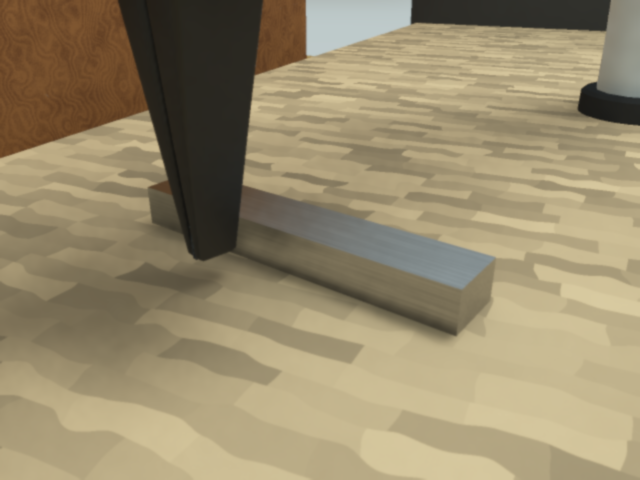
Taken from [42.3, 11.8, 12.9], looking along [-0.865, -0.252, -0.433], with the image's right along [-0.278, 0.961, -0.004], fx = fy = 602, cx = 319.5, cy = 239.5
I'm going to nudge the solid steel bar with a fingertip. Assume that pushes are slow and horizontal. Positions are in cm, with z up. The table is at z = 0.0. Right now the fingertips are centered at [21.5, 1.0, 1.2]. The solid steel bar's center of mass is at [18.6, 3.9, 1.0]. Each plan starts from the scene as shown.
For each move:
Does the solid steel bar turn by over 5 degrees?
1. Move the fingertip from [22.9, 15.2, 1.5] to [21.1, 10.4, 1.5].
No.
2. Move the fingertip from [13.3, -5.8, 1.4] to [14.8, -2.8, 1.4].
No.
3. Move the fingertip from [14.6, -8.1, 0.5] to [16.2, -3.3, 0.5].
No.
